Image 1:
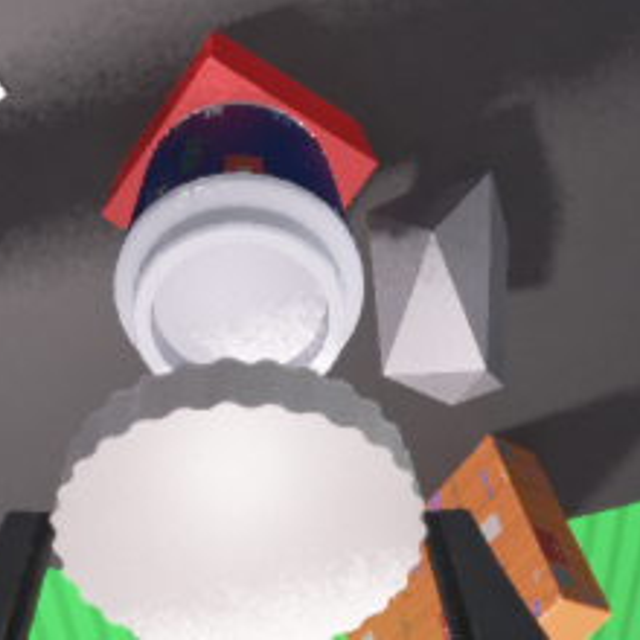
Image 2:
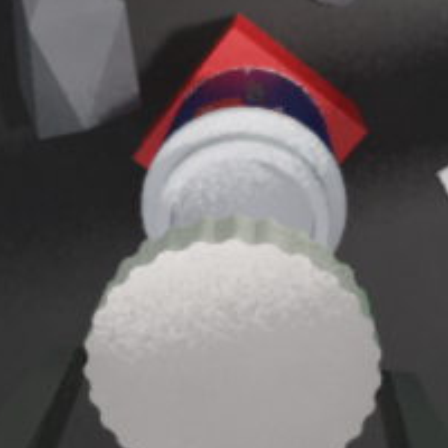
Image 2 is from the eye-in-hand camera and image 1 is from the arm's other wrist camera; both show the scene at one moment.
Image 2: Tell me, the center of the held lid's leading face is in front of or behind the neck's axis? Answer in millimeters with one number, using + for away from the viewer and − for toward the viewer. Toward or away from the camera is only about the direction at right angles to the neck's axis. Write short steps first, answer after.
Image 2: leading end at (234, 344), neck at (242, 228)
Image 1: leading end at (238, 497), neck at (239, 322)
Let g be the gap along the axis, d the offset away from image 2's camera, and s the offset to the right in image 2
s ≈ 0.4 mm
In image 2 it looks 21.8 mm out along the axis: 0.37 g + 0.93 d = 21.8
In image 1 it looks 27.7 mm out along the axis: 0.49 g - 0.87 d = 27.7
Solving: g = 57.5 mm, d = 0.6 mm
Answer: 0.6
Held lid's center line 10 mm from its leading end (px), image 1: (238, 540)
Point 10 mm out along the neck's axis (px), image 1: (239, 346)
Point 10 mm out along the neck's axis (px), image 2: (241, 244)
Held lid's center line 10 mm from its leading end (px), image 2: (232, 373)
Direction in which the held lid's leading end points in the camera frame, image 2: [0.07, -0.36, 0.93]
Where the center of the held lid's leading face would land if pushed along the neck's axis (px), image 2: (243, 230)
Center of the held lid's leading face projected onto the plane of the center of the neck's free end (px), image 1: (237, 321)
